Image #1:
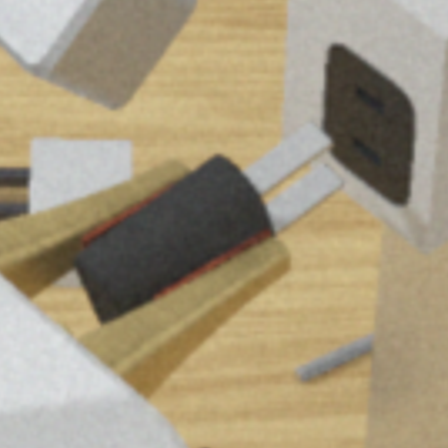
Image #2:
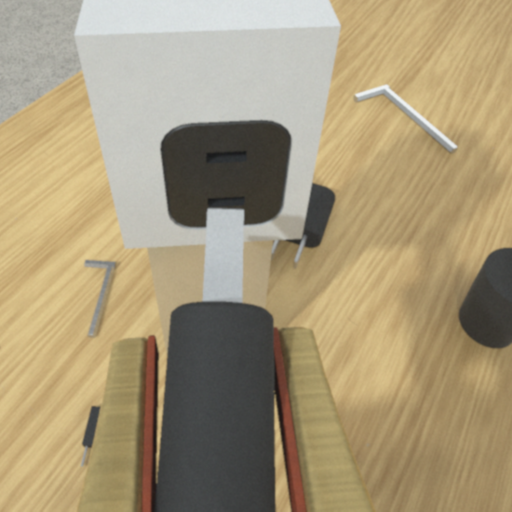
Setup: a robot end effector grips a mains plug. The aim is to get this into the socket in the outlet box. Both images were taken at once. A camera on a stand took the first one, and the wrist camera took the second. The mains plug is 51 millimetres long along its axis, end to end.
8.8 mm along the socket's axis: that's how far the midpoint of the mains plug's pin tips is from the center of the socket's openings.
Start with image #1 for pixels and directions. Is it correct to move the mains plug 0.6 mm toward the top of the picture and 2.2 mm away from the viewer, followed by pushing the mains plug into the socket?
Not yet. That move goes the wrong way. Tilt the mains plug's tail end 5 degrees toward the top of the picture and 17 degrees toward the viewer, pivoting on its tip. Shift the mains plug 0.6 mm toward the top of the picture and 2.2 mm toward the viewer. Then push it straight in.
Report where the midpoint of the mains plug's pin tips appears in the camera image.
[329, 153]
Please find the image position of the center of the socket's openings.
[368, 126]
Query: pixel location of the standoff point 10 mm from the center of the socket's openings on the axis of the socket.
[328, 150]
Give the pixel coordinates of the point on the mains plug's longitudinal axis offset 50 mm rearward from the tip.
[111, 313]
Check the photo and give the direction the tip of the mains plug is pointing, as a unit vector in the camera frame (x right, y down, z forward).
[0.78, -0.59, 0.21]
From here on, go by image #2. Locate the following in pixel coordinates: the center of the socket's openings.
[226, 180]
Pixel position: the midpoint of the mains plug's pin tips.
[225, 222]
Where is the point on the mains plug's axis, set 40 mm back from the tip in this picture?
[216, 473]
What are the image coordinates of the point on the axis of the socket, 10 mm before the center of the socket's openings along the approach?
[230, 220]
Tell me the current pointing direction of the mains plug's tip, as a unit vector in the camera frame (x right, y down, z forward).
[0.03, -0.88, 0.47]
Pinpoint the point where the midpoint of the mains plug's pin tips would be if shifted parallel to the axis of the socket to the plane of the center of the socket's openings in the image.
[222, 188]
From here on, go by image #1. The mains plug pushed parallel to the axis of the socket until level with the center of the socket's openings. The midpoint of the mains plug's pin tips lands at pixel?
[364, 132]
